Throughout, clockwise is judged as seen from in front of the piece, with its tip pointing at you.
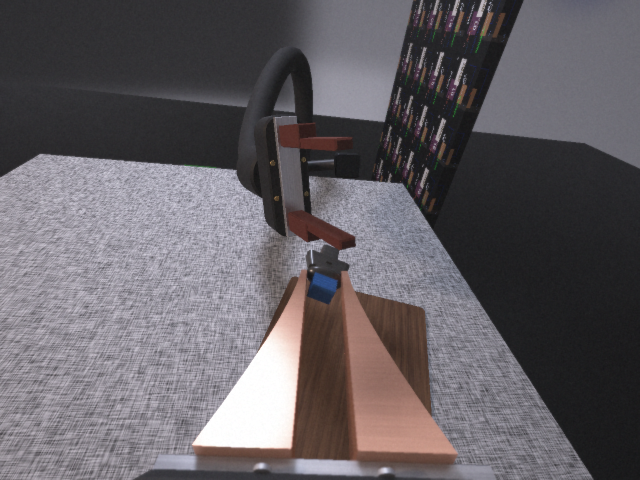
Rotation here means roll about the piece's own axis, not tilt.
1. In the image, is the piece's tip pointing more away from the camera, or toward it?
Away
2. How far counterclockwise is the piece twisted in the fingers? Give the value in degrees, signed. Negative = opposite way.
19.1
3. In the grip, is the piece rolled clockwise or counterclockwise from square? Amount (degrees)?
19.1 degrees counterclockwise
